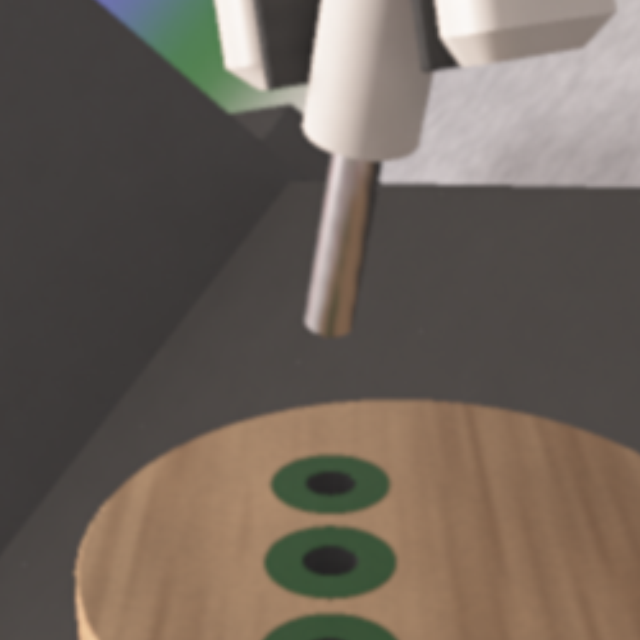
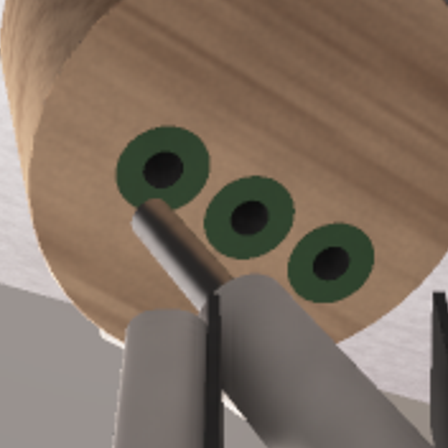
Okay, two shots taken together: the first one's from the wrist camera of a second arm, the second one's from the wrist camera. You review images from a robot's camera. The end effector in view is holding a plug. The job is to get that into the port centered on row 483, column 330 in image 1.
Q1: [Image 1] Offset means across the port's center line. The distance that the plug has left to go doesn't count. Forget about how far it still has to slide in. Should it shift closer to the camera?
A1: Yes

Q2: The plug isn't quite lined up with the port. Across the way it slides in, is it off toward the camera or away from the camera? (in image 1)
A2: away

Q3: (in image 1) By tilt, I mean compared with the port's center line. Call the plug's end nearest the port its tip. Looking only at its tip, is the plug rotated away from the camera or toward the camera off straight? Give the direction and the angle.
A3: Away from the camera, 11°

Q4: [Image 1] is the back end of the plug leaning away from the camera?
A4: no

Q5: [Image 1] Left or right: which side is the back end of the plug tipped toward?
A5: Right
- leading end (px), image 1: (327, 328)
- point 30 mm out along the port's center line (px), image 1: (330, 129)
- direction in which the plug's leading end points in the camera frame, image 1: [-0.15, 0.84, 0.51]
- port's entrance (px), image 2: (163, 169)
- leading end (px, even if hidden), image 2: (148, 215)
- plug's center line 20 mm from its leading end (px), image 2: (252, 336)
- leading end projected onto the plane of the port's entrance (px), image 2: (126, 152)
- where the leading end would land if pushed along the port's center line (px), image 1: (327, 457)

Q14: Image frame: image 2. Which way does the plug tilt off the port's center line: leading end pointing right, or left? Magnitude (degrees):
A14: 13° left
